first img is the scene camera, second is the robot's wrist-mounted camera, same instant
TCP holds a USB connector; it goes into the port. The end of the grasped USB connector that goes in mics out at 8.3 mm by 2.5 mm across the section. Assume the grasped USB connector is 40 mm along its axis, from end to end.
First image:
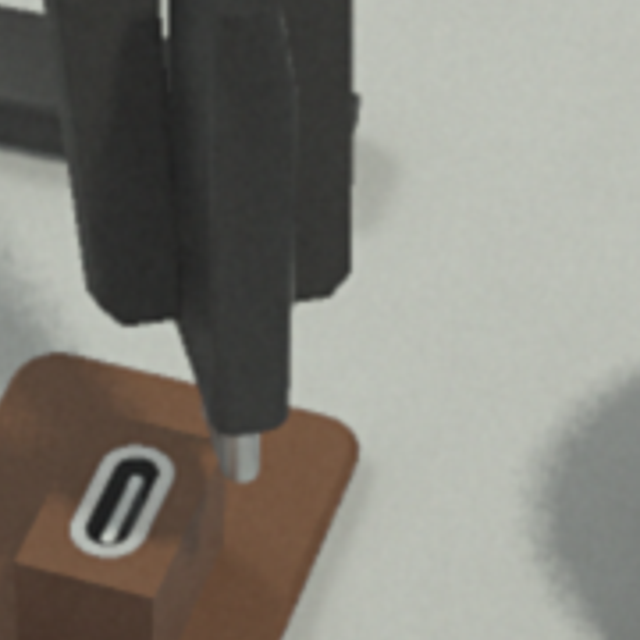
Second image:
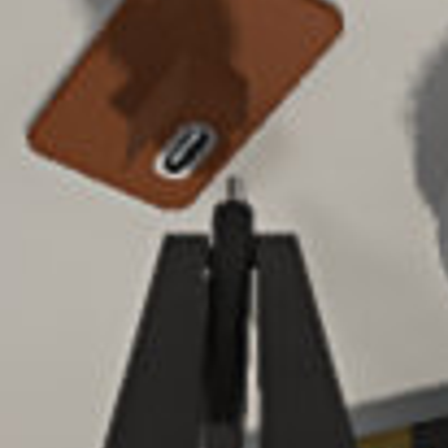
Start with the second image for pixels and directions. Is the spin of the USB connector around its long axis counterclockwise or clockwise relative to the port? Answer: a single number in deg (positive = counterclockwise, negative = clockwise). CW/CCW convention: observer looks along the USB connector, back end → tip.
32.4

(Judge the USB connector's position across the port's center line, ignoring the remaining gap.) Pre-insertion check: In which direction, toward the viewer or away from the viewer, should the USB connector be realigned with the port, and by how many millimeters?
Toward the viewer, 2 mm

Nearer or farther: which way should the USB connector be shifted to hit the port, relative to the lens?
Nearer

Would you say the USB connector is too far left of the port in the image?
No

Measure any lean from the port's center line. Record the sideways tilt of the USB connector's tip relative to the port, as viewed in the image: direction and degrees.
Right, 1.5°
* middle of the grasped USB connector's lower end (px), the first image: (229,441)
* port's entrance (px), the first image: (122,501)
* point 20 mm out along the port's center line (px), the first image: (122,285)
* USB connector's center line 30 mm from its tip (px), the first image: (230,98)
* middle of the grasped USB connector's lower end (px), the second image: (235,196)
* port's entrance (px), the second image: (185,151)
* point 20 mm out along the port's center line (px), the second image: (179,261)
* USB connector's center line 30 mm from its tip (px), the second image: (225,377)
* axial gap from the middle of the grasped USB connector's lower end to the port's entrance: 6 mm
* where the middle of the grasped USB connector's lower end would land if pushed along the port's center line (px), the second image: (236,163)
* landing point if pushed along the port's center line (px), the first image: (227,506)

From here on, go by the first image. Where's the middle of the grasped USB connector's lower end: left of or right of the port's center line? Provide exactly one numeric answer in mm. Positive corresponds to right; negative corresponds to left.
7

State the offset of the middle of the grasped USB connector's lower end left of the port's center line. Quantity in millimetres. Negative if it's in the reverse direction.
-7
